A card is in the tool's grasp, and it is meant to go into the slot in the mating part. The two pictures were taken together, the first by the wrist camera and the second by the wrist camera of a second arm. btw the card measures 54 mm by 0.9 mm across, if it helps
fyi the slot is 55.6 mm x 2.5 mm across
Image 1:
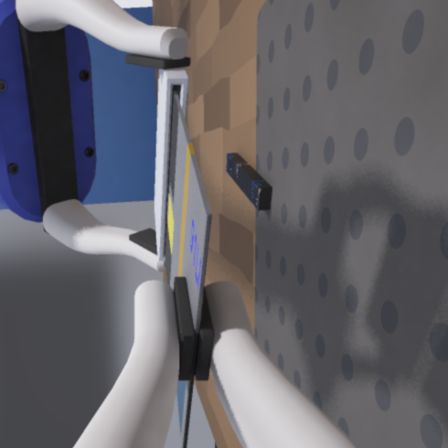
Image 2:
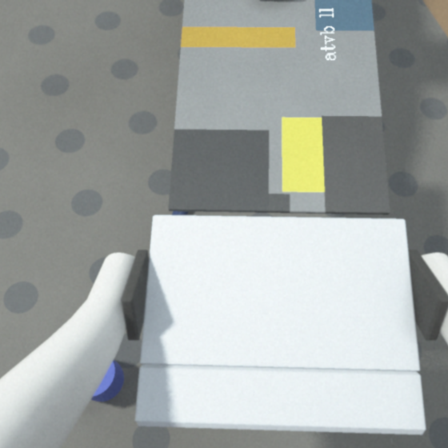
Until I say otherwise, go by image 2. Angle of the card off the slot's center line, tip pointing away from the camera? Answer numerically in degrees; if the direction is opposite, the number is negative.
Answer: 0
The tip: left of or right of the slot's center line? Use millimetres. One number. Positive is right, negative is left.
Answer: 0.3
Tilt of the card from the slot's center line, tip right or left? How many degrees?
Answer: 0°
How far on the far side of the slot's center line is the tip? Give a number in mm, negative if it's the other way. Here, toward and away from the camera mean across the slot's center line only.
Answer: -0.6
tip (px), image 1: (170, 182)
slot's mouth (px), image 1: (171, 179)
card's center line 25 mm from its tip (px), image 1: (174, 215)
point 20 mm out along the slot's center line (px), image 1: (175, 203)
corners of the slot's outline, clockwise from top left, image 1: (172, 85), (181, 85), (171, 256), (164, 256)
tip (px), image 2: (278, 212)
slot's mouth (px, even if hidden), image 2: (276, 222)
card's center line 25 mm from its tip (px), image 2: (277, 126)
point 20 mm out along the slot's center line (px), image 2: (276, 152)
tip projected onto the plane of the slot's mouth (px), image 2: (278, 221)
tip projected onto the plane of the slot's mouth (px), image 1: (169, 180)
